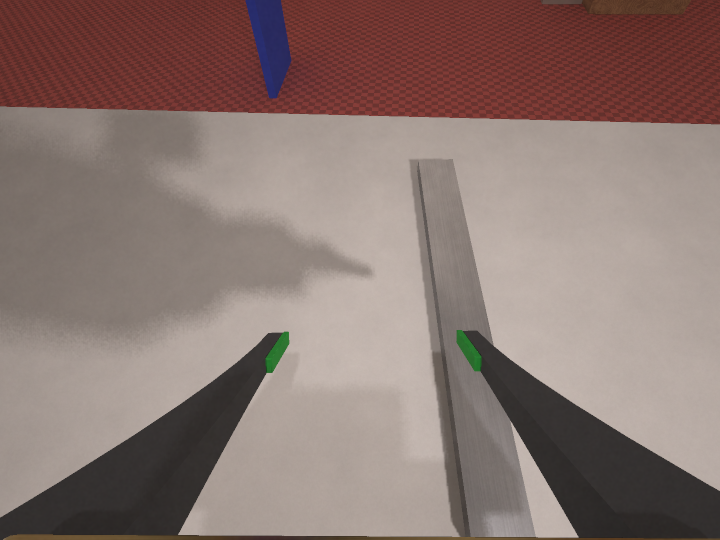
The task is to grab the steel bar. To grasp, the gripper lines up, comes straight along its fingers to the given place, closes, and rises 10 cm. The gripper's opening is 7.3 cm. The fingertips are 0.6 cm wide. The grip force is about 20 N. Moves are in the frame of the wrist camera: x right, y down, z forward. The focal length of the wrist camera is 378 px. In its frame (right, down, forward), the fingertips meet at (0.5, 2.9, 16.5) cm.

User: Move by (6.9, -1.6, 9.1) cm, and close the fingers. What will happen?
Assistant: It's held firmly, and lifts cleanly.

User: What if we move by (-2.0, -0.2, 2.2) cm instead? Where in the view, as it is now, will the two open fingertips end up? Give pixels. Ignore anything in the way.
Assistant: (258, 325) and (405, 323)

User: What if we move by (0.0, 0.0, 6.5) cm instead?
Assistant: (309, 318) and (429, 317)

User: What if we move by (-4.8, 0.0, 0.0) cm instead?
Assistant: (180, 336) and (345, 335)

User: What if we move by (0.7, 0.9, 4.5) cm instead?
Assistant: (317, 339) and (448, 338)

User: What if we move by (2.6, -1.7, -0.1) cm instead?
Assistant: (347, 299) and (516, 296)

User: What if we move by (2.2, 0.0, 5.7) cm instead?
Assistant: (345, 320) and (469, 318)

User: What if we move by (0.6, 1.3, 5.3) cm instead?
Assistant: (317, 344) and (443, 343)
